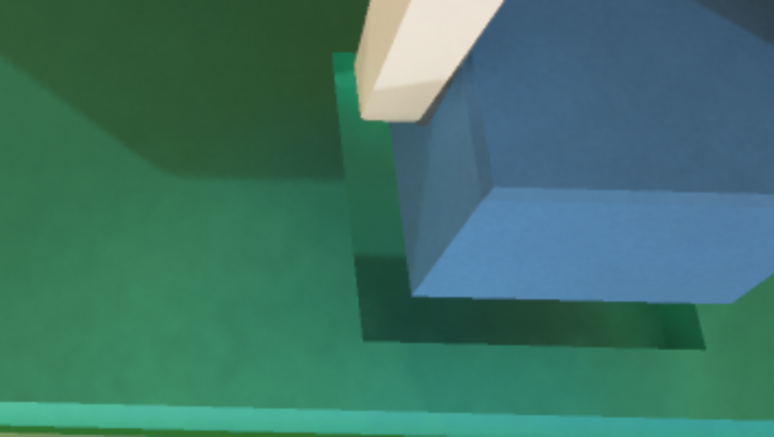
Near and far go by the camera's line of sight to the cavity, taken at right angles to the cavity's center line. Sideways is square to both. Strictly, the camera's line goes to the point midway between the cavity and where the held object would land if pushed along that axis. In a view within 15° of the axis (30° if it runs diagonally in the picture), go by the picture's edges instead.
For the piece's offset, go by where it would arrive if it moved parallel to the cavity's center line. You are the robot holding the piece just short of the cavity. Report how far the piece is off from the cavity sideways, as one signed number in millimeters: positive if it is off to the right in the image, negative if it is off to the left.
+0.9 mm

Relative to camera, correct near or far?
Far

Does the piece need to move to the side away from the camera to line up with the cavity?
Yes

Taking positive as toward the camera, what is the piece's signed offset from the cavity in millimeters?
+1.2 mm
